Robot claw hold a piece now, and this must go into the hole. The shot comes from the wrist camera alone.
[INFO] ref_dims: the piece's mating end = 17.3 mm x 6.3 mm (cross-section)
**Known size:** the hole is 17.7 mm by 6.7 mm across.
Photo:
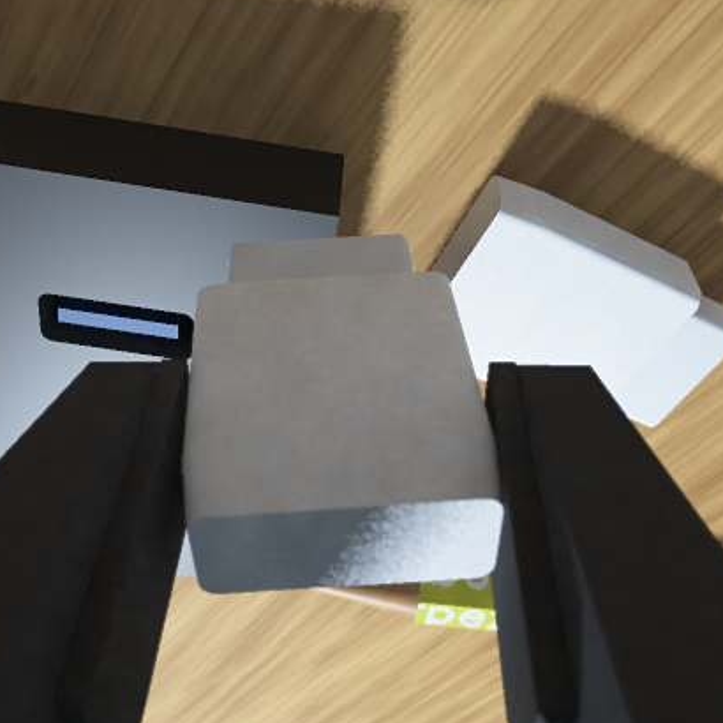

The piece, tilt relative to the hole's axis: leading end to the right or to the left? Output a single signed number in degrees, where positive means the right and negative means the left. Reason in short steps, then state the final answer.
Leading end at (319,265)
30 mm back along its center line: (340,492)
If it were straight, that would be at (294,486)
The difference has a component of 46.1 px to the right
At about 13.52 px/mm, that's 46.1 / 13.52 = 3.4 mm
Its rear end leans asin(3.4 / 30) = 7° that way, so its leading end points to the left
=> -7
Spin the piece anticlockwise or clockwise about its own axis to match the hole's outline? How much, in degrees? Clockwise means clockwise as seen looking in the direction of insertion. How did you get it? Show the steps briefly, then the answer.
Across its leading end, its midline runs from (231,270) to (407,259)
Matched to the hole, that would run from (231,257) to (405,272)
So it's rolled about 10° anticlockwise
=> Clockwise, 10°
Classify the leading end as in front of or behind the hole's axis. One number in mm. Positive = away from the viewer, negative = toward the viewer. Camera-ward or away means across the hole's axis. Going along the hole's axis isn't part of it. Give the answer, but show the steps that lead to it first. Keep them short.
Leading end at (319,265), hole at (116,327)
Gap along the axis ≈ 6.3 mm
Pushed straight in, it lands at (323,232)
Its miss has a component of 148.2 px toward the viewer
Scale that way ≈ 7.59 px/mm
Offset = 148.2 / 7.59 = 19.5 mm
=> -19.5
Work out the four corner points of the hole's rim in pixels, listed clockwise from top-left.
(37,291), (195,315), (192,361), (41,339)
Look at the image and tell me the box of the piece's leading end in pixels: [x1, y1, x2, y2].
[227, 231, 408, 296]
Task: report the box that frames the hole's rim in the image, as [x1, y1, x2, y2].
[37, 291, 195, 361]
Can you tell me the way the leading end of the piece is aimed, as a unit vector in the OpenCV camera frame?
[-0.05, -0.67, 0.74]
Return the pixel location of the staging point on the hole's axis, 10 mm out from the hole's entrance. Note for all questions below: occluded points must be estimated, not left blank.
(94,383)
